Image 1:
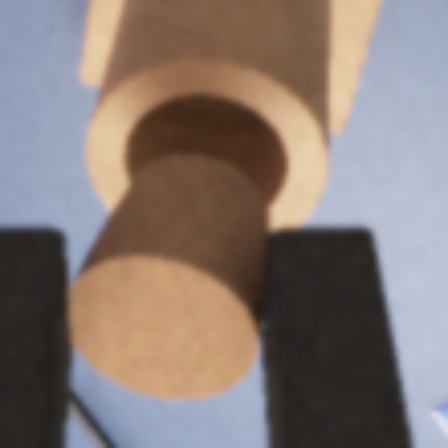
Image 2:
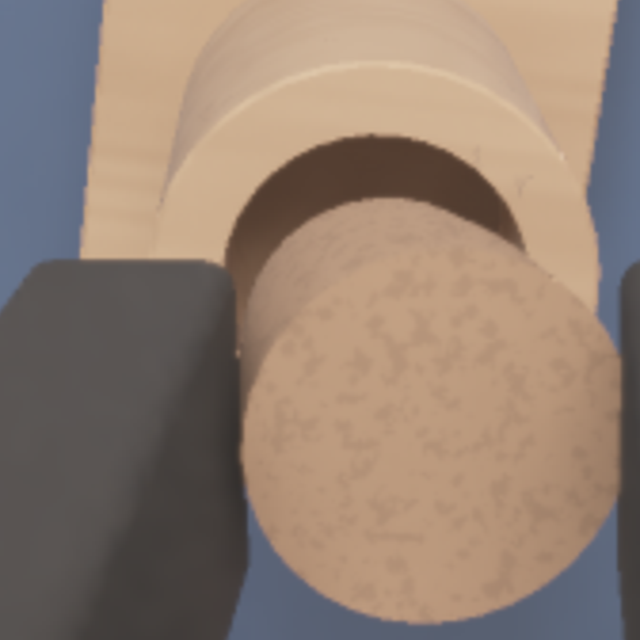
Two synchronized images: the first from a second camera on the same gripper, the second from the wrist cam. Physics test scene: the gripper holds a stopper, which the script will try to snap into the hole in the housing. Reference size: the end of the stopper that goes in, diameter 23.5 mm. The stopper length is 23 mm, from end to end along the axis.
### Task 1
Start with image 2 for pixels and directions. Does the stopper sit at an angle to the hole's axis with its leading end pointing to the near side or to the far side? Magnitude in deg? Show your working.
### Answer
Leading end at [383, 334]
20 mm back along its center line: [432, 423]
If it were straight, that would be at [396, 432]
The difference has a component of 3.1 px to the near side
At about 14.55 px/mm, that's 3.1 / 14.55 = 0.2 mm
Its back end leans asin(0.2 / 20) = 1° that way, so its leading end points to the far side
=> far side, 1 deg
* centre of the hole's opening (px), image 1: [205, 163]
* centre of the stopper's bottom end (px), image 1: [198, 213]
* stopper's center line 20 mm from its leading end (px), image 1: [165, 313]
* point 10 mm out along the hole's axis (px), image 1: [199, 206]
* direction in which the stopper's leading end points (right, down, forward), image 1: [0.22, -0.54, 0.81]
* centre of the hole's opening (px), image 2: [376, 284]
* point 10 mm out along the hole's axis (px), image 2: [382, 324]
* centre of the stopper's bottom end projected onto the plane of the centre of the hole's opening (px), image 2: [376, 287]
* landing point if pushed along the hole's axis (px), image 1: [205, 162]
